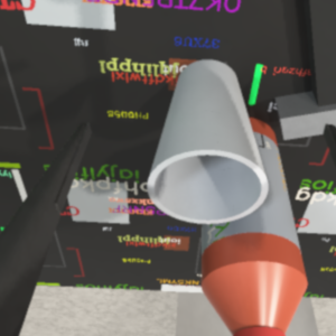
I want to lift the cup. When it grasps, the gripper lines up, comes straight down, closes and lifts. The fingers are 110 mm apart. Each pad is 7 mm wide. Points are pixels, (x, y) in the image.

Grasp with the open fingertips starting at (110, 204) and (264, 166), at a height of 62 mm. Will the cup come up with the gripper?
No.
